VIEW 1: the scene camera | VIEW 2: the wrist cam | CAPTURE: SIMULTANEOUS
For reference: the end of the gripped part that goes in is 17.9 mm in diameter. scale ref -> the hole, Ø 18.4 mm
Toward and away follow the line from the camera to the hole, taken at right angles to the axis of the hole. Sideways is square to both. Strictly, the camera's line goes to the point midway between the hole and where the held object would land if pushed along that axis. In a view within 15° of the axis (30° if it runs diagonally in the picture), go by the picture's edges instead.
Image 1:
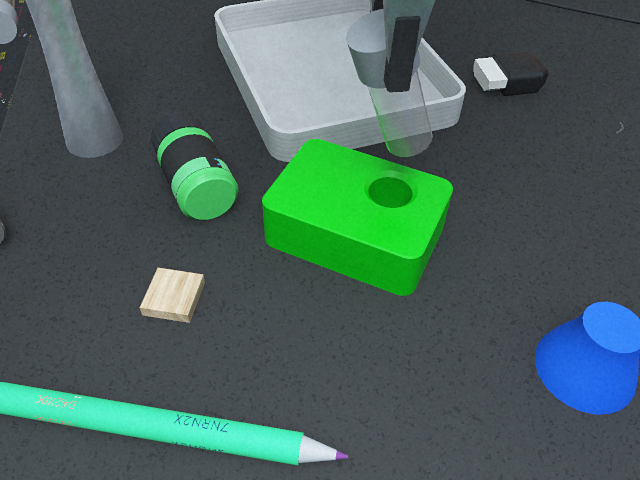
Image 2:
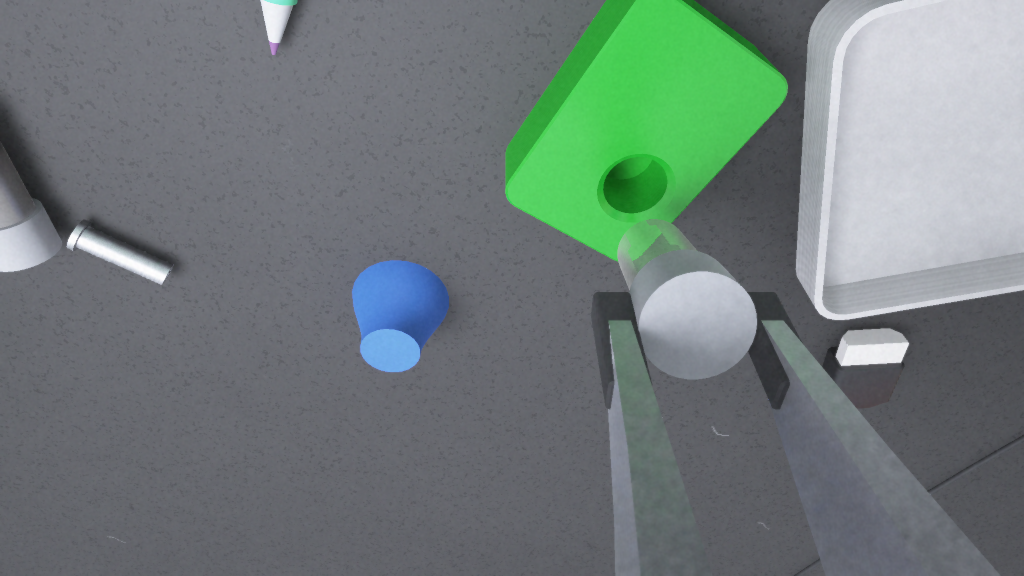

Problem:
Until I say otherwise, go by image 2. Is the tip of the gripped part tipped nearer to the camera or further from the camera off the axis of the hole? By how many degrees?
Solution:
19 degrees further
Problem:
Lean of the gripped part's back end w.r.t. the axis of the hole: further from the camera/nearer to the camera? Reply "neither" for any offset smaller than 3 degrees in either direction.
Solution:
nearer
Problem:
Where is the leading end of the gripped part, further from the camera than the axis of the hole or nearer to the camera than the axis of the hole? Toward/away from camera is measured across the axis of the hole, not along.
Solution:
further
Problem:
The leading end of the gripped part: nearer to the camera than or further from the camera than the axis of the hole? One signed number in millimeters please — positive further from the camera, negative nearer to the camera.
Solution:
4.7
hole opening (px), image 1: [390, 188]
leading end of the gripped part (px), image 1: [409, 141]
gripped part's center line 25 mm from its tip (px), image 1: [396, 92]
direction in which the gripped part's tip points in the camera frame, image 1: [0.31, 0.56, 0.77]
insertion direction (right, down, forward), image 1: [-0.02, 0.66, 0.75]
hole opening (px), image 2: [636, 189]
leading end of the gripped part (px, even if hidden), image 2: [651, 251]
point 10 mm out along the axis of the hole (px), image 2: [642, 207]
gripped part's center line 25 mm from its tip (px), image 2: [669, 281]
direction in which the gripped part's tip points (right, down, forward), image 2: [0.05, -0.32, 0.95]
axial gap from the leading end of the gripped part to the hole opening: 24.1 mm
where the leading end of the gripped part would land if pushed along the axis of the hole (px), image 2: [636, 204]
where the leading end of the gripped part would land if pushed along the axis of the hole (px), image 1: [401, 186]
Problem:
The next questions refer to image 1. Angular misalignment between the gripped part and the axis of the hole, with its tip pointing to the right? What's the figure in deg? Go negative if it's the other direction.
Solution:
18
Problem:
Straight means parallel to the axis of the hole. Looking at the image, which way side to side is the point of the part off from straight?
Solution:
Right
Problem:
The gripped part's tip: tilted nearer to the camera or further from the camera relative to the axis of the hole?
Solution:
further
